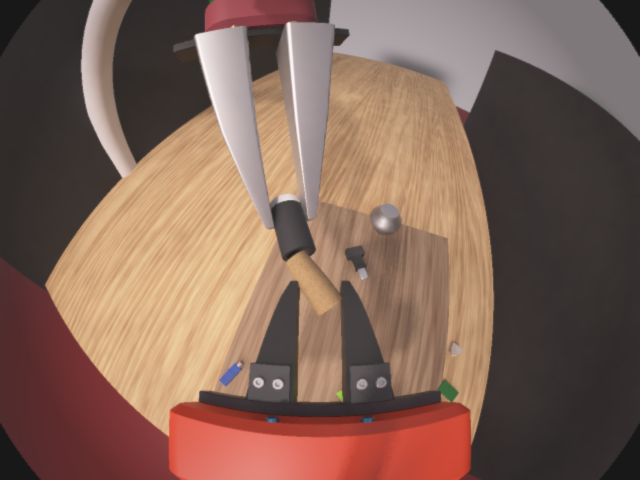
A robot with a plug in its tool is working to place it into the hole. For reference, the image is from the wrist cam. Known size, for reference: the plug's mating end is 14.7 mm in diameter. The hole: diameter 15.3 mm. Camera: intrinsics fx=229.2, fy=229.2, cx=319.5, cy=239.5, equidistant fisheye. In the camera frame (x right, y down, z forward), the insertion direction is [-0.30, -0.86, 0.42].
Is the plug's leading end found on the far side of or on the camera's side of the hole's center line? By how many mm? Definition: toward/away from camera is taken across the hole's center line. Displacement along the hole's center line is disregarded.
11.7 mm to the camera's side

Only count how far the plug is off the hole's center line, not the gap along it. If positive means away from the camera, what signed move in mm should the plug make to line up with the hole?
+11.7 mm

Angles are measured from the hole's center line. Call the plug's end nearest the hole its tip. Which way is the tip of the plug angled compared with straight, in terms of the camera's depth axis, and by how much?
Toward the camera, 10°

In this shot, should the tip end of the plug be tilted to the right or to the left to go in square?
It should be tilted to the right.

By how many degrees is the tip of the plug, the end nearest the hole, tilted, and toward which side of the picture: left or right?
18° to the left

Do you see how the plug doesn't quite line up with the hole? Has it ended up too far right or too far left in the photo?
It's ended up too far left.

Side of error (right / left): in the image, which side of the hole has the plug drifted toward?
Left
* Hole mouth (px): (299, 254)
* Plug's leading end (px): (295, 257)
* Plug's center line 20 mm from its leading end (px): (318, 289)
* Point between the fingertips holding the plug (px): (320, 284)
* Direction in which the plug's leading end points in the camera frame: [-0.59, -0.78, 0.21]
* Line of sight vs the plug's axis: 78°
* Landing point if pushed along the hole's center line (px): (292, 247)
